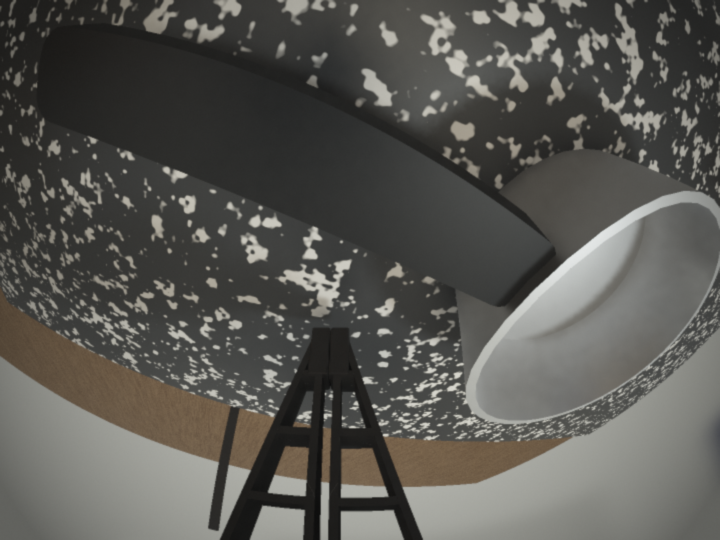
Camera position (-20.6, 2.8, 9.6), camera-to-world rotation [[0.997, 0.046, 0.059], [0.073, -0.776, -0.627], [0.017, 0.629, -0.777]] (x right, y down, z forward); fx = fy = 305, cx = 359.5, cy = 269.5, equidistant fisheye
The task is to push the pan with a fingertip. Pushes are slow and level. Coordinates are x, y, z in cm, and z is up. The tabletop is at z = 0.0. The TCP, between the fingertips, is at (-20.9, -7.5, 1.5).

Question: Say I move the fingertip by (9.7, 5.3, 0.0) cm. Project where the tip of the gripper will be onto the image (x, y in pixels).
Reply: (579, 250)

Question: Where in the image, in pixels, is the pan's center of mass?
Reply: (572, 281)

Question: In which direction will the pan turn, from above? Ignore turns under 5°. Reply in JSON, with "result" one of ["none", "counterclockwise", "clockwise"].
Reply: {"result": "clockwise"}

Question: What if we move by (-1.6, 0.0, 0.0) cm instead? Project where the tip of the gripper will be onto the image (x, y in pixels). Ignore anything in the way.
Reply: (294, 334)

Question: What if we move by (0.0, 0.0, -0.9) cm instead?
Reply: (332, 320)

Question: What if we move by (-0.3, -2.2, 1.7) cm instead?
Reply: (323, 394)

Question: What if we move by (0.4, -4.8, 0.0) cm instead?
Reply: (338, 390)
